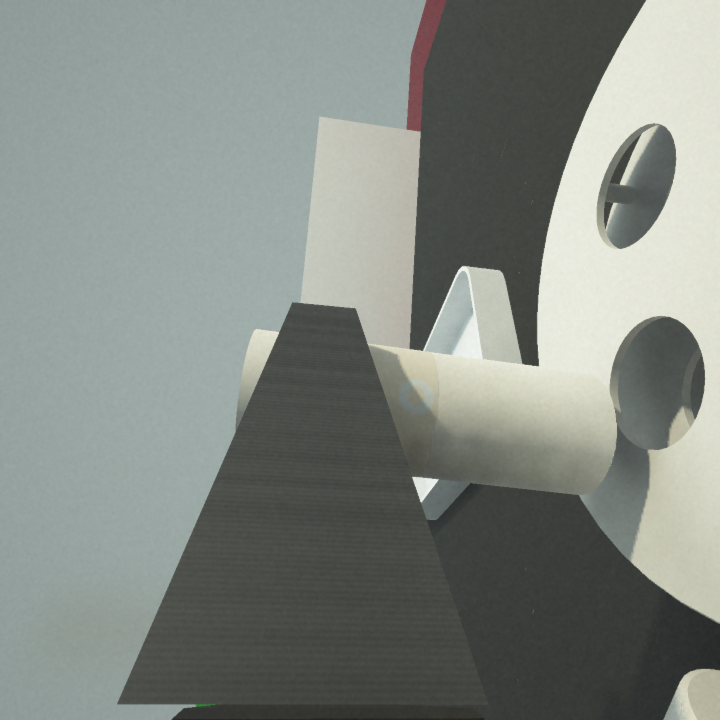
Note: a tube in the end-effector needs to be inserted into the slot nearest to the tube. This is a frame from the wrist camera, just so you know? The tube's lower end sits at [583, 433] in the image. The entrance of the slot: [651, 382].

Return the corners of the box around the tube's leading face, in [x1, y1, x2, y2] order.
[556, 379, 617, 488]
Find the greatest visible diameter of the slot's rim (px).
135 px
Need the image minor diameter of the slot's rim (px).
94 px
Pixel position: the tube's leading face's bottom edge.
[578, 487]
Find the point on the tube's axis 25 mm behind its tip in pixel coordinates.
[472, 419]
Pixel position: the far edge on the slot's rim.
[609, 382]
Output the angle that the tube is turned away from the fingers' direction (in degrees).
93 deg
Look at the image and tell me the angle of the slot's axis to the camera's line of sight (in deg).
53 deg
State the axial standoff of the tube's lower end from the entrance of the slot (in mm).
7 mm
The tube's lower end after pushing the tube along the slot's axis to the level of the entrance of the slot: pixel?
[615, 436]
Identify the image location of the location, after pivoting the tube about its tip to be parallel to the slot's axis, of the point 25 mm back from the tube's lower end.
[473, 424]
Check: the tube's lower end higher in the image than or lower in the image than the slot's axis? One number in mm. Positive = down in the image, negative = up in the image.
12
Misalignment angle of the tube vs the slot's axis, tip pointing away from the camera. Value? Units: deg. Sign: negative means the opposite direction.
-1
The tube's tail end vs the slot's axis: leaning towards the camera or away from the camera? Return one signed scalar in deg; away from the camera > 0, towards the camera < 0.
1
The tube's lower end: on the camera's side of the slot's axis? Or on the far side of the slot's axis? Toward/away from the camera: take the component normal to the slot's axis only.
far side
